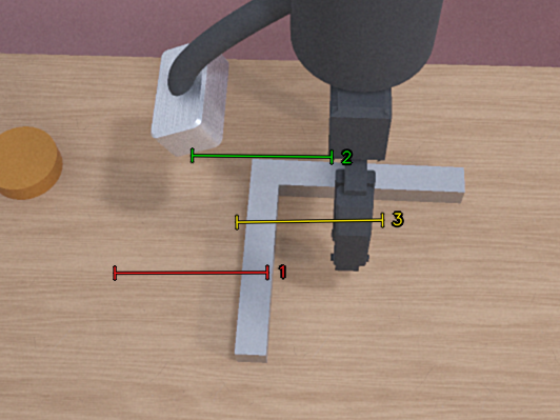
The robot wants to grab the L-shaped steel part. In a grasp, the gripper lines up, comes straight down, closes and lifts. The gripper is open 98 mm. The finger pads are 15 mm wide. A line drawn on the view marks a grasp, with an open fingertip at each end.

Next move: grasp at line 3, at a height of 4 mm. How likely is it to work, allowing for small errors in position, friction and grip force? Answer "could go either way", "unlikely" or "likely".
likely
